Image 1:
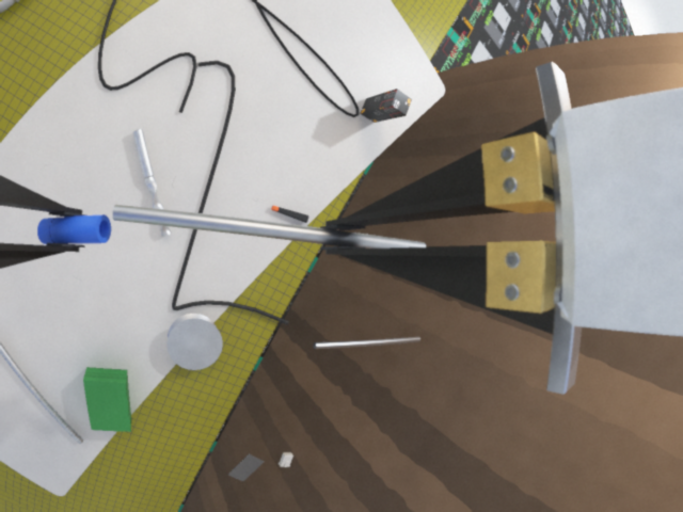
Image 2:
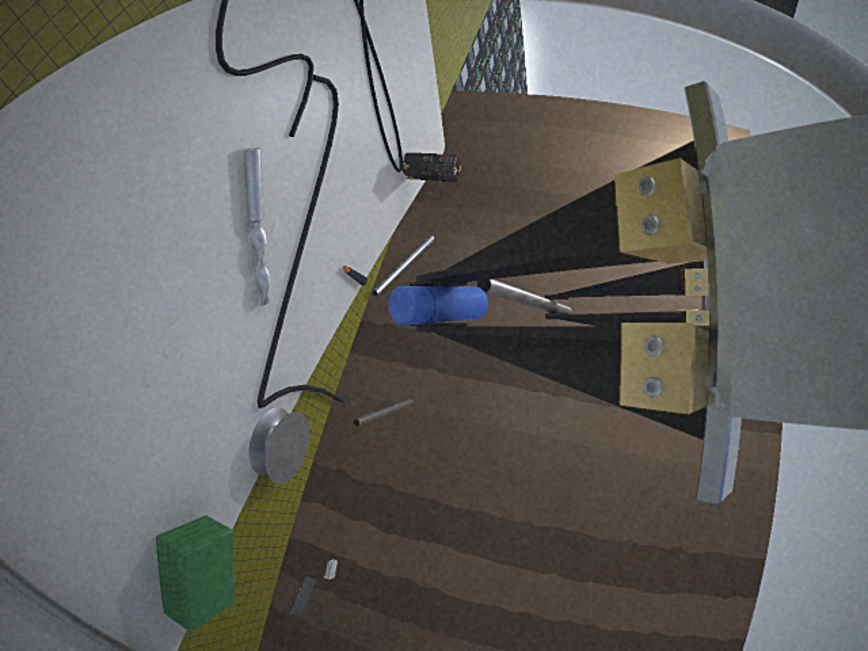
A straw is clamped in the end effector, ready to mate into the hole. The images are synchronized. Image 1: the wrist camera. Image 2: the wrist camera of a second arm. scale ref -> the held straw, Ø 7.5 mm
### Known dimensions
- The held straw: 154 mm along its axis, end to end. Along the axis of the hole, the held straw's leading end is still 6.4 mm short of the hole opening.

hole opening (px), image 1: x=104, y=228
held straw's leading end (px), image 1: x=115, y=212
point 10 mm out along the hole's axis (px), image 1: x=120, y=228
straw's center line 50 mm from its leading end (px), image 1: x=217, y=223
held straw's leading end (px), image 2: x=483, y=285
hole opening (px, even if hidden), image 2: x=474, y=303
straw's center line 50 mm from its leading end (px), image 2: x=522, y=297
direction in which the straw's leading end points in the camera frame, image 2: [-0.51, -0.05, -0.86]
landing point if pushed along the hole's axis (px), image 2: x=474, y=285
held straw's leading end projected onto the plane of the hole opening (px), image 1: x=104, y=213

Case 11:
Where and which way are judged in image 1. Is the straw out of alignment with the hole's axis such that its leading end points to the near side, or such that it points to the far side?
near side

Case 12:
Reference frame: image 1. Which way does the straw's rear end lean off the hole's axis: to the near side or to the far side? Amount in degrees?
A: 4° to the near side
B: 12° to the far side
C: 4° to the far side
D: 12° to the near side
B

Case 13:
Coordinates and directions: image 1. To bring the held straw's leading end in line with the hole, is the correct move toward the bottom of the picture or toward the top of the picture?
down

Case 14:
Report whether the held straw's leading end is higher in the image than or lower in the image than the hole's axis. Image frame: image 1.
higher

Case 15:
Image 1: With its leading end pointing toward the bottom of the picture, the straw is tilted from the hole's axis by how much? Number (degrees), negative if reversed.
-7

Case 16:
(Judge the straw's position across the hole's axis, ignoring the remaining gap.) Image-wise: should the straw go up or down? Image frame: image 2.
Down

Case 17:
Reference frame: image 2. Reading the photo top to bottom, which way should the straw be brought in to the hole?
Toward the bottom

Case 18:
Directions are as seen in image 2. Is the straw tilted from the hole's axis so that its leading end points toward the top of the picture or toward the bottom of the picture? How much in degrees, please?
up, 6°

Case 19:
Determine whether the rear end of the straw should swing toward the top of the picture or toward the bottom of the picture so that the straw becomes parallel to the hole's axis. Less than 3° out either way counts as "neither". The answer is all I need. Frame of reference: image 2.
up
